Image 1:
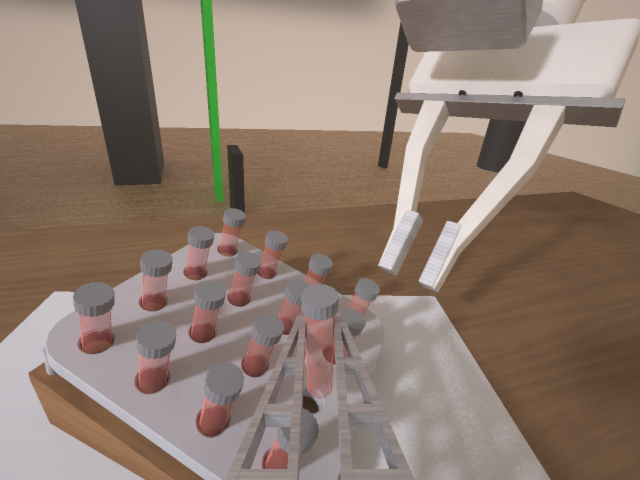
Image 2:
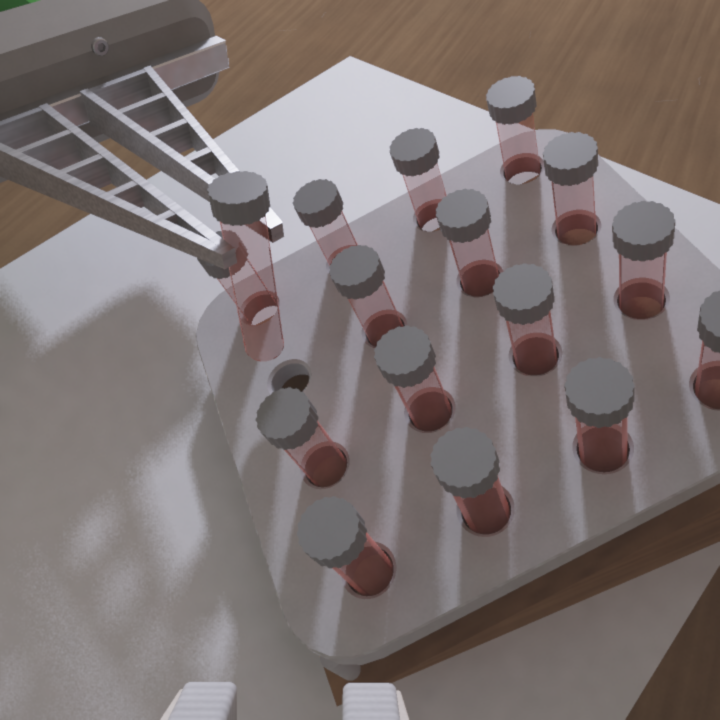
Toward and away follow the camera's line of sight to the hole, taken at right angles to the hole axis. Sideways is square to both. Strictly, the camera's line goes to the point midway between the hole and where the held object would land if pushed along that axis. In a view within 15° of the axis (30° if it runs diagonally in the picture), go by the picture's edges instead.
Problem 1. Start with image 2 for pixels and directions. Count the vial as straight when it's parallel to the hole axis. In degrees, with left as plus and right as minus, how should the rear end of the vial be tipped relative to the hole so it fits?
+19°

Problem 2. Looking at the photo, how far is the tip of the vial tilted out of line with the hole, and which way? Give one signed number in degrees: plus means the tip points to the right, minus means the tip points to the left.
-19°

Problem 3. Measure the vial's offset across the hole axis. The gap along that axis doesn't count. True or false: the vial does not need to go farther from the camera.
True
